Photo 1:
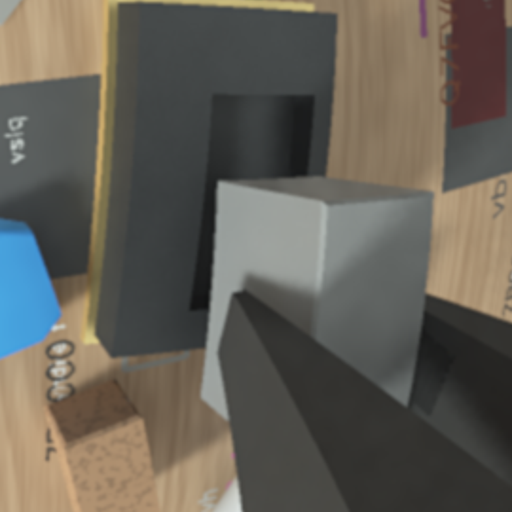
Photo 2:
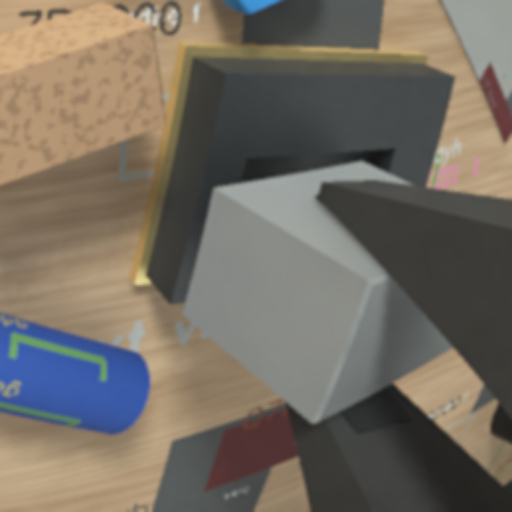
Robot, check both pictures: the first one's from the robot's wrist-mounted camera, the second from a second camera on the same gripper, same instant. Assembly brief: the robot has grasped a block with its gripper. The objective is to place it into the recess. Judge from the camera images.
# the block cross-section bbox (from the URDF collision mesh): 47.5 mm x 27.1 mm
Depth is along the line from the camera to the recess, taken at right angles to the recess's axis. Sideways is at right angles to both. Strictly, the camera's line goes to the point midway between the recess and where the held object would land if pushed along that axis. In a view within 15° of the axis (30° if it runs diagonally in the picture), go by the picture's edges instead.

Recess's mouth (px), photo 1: (256, 204)
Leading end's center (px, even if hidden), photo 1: (263, 287)
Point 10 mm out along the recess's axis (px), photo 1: (279, 215)
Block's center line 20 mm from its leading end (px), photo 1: (312, 309)
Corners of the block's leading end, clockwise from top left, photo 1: (219, 184), (315, 179), (297, 377), (202, 393)
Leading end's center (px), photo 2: (278, 233)
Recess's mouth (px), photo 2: (312, 211)
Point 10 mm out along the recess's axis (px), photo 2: (339, 230)
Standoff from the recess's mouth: 8 mm
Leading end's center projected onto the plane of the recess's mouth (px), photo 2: (257, 216)
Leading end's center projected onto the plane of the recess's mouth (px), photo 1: (245, 275)
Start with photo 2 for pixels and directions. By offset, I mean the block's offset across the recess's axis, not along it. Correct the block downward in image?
No
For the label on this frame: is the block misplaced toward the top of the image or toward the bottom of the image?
Bottom
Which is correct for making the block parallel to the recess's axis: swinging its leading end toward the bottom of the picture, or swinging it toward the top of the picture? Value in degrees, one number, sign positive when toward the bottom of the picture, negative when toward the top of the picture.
-5
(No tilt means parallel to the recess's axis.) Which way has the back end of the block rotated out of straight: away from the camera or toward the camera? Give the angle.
Away from the camera, 6°
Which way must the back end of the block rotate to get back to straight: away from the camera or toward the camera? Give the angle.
Toward the camera, 6°
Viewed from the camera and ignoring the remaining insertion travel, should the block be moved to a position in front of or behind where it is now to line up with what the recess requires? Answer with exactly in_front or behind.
behind
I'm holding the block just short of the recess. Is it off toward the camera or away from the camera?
It's off toward the camera.
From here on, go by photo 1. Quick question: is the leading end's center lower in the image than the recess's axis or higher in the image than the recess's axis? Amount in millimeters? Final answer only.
15 mm lower
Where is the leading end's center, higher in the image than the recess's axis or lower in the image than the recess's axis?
Lower
